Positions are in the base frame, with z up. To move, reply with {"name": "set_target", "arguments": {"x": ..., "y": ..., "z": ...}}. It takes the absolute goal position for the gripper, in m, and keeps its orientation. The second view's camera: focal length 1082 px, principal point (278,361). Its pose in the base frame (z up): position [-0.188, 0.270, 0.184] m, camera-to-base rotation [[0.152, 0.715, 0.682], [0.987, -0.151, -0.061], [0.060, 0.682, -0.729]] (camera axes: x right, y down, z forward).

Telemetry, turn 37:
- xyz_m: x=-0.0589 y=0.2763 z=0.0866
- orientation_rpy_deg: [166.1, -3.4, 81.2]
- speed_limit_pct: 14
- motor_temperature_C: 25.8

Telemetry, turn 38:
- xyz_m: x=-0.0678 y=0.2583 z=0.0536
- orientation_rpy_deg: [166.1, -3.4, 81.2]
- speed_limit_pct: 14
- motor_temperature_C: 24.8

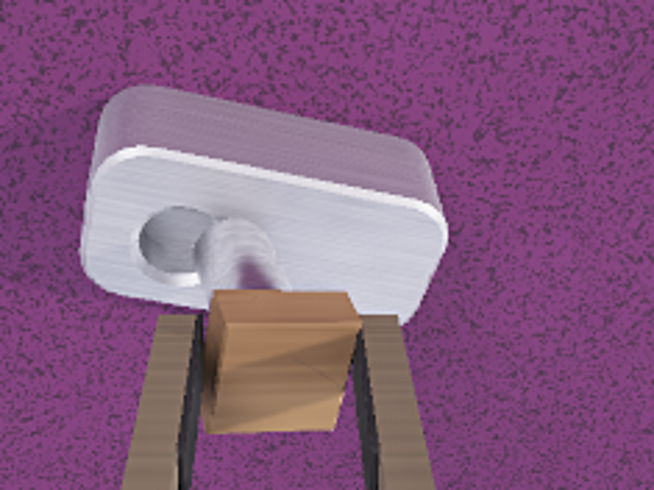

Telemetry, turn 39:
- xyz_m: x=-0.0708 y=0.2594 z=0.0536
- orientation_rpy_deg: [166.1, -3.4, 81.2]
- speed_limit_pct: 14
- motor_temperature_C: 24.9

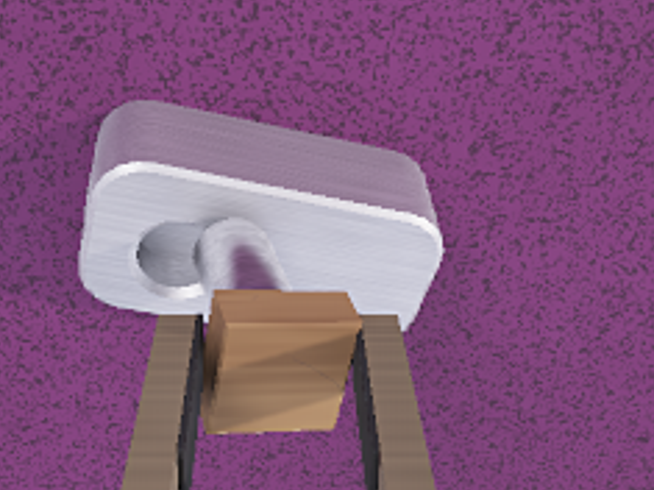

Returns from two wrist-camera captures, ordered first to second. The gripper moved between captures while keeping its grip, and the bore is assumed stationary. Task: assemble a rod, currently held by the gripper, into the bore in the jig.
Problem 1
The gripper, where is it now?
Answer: x=-0.0708 y=0.2594 z=0.0536

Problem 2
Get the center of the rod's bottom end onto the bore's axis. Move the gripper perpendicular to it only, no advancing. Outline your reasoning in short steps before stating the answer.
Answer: Now at x=-0.0708 y=0.2594 z=0.0536
Move by x=0.0019 y=-0.0102 z=0.0000
x: -0.0708 + 0.0019 = -0.0689
y: 0.2594 - 0.0102 = 0.2492
z: 0.0536 + 0.0000 = 0.0536
=> {"name": "set_target", "arguments": {"x": -0.0689, "y": 0.2492, "z": 0.0536}}

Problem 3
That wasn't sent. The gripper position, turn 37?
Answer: x=-0.0589 y=0.2763 z=0.0866
